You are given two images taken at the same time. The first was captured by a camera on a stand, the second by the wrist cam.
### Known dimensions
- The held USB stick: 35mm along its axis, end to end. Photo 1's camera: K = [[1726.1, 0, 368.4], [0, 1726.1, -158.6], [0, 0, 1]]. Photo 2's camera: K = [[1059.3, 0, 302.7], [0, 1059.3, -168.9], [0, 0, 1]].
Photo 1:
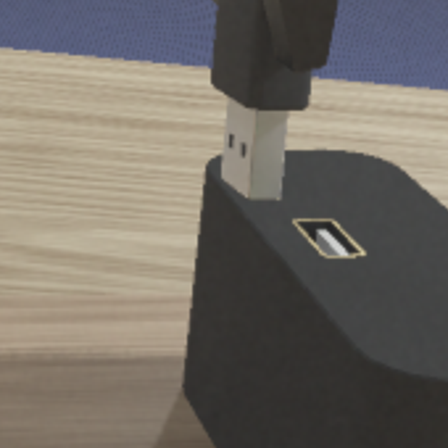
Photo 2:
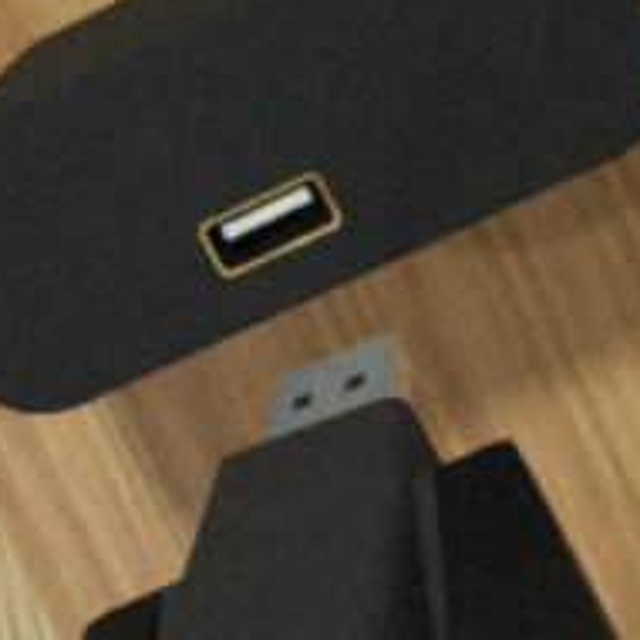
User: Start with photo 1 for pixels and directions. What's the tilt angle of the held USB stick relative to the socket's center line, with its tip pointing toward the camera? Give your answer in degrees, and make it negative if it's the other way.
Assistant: 6.2

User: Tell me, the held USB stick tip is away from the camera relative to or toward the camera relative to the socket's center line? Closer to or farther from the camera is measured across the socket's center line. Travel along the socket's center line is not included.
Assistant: Toward

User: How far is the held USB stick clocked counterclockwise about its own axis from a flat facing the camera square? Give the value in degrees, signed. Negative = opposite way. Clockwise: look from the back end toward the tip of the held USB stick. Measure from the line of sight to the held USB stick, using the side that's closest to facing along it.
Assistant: 19.3

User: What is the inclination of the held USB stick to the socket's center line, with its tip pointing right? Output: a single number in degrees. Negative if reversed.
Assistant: 1.2
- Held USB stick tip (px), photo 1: (249, 189)
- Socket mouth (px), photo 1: (328, 237)
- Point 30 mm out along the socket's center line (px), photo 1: (353, 21)
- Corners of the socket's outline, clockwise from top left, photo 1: (294, 221), (330, 220), (363, 254), (326, 256)
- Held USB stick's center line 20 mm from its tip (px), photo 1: (263, 36)
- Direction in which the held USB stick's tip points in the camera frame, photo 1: [-0.09, 1.00, 0.02]
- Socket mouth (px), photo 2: (269, 225)
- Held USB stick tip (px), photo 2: (348, 372)
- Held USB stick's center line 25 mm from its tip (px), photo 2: (304, 601)
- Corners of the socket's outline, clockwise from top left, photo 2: (201, 229), (313, 175), (338, 221), (226, 273)
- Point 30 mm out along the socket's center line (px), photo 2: (230, 426)
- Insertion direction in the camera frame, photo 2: [0.06, -0.12, 0.99]
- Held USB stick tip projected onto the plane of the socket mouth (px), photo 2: (349, 323)
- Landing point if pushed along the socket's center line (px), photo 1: (243, 247)
